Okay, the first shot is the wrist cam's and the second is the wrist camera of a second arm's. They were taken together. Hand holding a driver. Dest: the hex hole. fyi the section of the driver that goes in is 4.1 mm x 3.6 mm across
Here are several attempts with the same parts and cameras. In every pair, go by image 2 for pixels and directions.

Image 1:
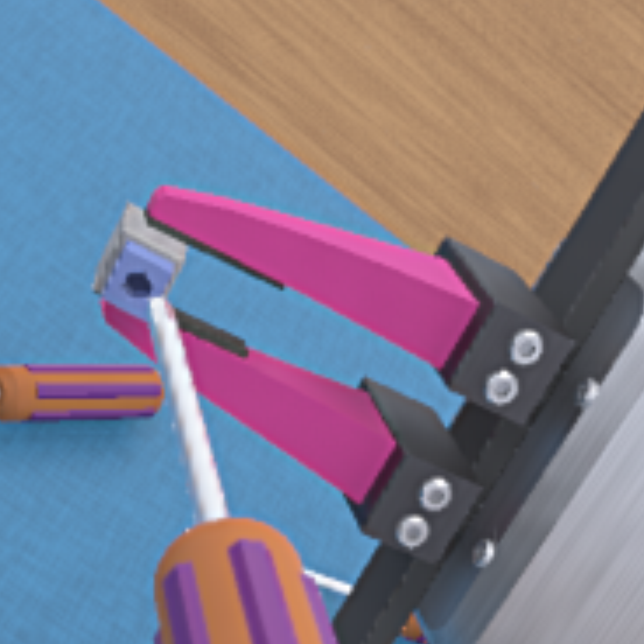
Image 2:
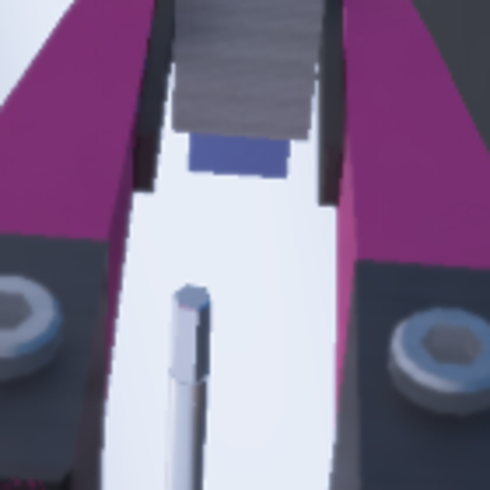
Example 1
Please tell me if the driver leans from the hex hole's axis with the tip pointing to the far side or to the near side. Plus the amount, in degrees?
8° to the far side

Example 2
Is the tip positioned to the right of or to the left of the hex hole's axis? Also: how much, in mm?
3.6 mm left

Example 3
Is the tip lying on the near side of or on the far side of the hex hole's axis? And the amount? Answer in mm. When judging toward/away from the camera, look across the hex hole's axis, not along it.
2.5 mm to the near side

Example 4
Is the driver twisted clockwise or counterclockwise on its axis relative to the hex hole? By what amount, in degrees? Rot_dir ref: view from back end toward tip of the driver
11° counterclockwise
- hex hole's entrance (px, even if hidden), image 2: [239, 142]

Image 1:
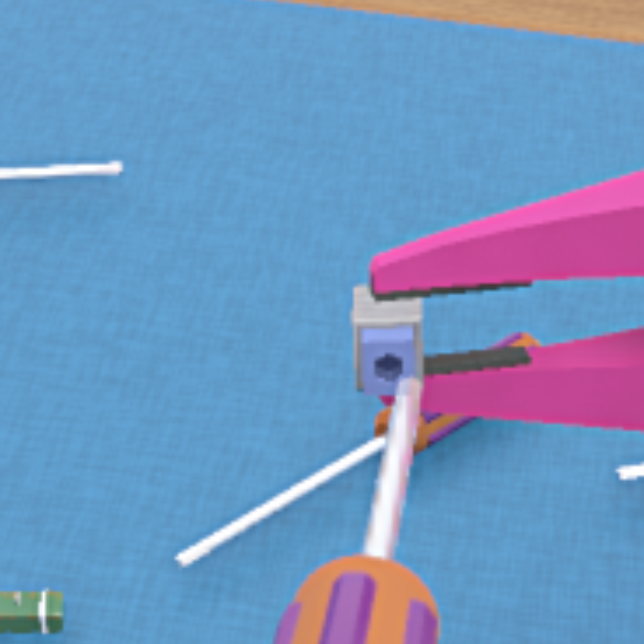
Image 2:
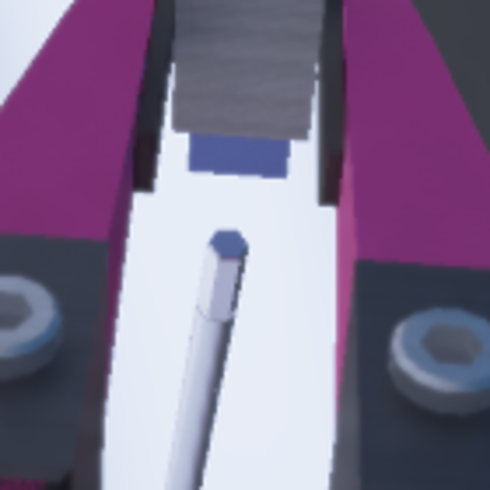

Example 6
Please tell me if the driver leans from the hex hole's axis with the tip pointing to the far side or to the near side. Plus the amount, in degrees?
4° to the near side

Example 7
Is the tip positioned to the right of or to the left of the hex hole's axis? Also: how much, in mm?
0.4 mm left

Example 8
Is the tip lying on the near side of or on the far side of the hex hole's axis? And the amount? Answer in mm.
3.3 mm to the near side

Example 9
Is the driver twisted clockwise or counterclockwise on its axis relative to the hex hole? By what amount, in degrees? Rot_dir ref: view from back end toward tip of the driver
6° clockwise
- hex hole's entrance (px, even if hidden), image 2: [239, 142]

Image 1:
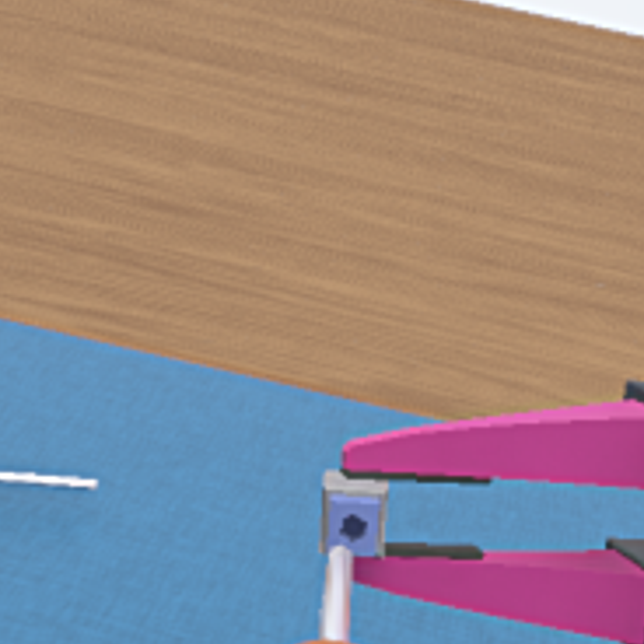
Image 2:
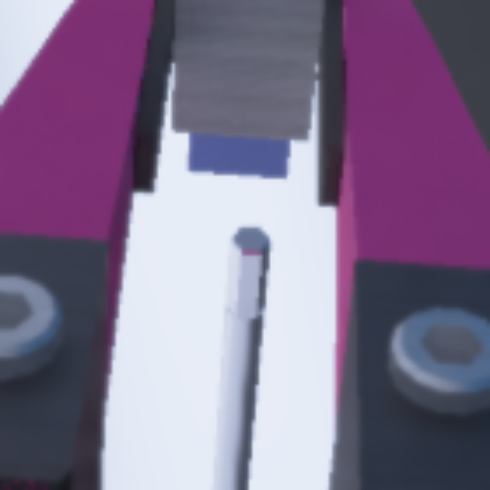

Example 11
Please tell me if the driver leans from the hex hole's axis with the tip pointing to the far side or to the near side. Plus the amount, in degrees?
0°

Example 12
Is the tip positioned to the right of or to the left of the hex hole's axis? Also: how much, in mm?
1.7 mm right

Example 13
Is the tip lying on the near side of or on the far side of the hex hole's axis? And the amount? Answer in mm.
1.9 mm to the far side

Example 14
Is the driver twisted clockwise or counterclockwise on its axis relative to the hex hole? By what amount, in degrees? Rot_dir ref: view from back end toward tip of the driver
5° clockwise
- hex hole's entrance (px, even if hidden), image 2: [239, 142]

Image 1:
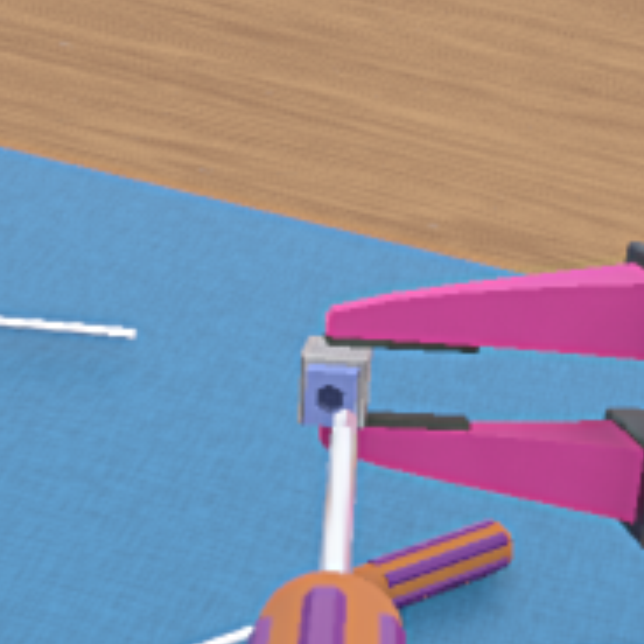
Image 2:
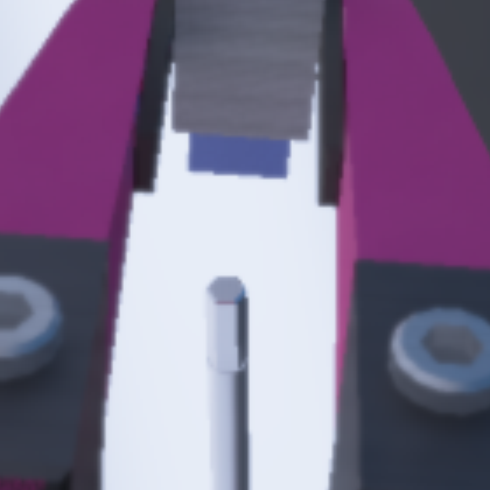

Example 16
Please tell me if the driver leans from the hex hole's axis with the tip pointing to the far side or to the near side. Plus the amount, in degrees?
3° to the far side

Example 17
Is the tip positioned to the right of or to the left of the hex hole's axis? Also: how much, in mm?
0.3 mm left

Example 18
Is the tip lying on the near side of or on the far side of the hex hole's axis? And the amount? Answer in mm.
3.6 mm to the near side

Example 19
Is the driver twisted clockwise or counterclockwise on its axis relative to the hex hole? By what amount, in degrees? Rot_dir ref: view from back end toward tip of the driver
2° clockwise
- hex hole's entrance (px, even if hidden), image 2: [239, 142]
